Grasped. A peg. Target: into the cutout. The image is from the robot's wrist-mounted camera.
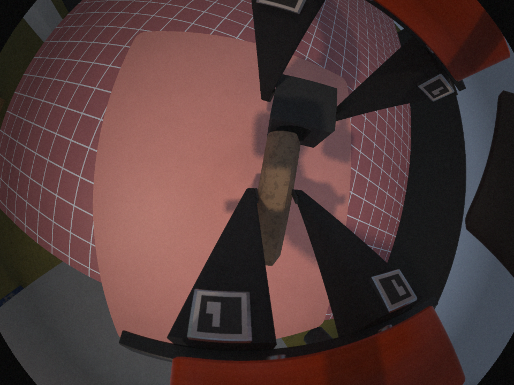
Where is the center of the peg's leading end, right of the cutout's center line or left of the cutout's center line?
Left
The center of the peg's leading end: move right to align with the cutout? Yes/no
Yes
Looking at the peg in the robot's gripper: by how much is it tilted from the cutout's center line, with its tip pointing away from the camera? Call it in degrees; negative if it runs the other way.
-1
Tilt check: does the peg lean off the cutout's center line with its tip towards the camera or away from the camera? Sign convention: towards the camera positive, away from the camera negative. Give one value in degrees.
1
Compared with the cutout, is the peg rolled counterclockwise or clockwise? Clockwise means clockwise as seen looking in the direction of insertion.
Counterclockwise
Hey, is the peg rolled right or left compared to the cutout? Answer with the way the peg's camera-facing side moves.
Left
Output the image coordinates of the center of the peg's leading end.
(287, 137)
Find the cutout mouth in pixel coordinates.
(295, 133)
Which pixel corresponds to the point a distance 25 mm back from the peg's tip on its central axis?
(282, 168)
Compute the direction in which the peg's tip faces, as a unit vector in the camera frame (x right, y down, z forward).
[0.18, -0.98, -0.01]
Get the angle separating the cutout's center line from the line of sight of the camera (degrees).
69°
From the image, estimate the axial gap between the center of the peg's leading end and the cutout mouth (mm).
4.8 mm
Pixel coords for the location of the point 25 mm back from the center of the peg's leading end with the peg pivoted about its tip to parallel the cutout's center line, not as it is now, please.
(282, 168)
